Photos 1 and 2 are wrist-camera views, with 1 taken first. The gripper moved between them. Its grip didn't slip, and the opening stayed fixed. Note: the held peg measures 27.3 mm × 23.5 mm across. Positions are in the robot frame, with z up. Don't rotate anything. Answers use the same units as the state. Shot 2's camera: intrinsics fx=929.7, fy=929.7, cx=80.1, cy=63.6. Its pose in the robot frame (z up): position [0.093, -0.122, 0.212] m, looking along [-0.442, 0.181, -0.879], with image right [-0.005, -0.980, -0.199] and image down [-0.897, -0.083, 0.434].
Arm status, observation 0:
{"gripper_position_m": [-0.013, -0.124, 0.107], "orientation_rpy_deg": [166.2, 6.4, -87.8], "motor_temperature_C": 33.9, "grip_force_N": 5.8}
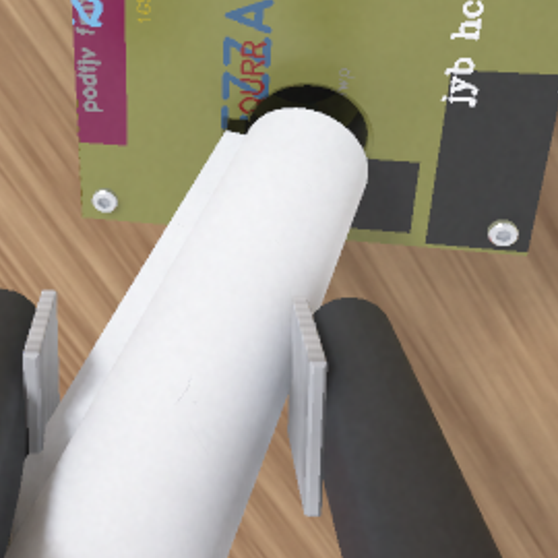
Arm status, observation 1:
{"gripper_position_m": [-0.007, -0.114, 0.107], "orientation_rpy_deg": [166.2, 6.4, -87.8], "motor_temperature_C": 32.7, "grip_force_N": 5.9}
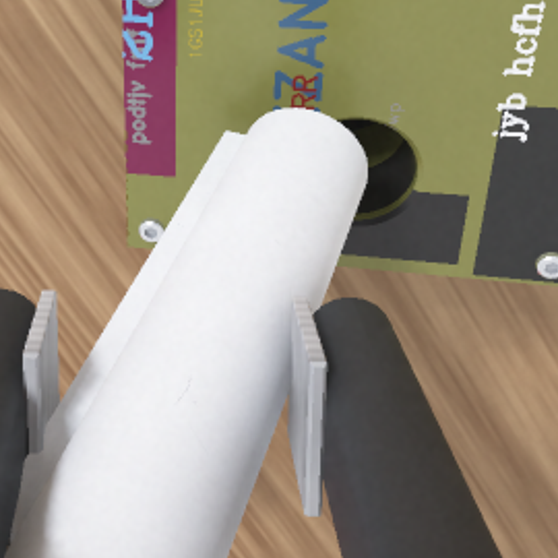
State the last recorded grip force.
5.9 N

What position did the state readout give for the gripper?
[-0.007, -0.114, 0.107]

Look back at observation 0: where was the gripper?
[-0.013, -0.124, 0.107]

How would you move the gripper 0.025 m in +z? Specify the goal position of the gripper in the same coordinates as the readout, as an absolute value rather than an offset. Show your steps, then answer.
Now at [-0.007, -0.114, 0.107]
Move by [0.000, 0.000, 0.025]
x: -0.007 + 0.000 = -0.007
y: -0.114 + 0.000 = -0.114
z: 0.107 + 0.025 = 0.132
Answer: [-0.007, -0.114, 0.132]
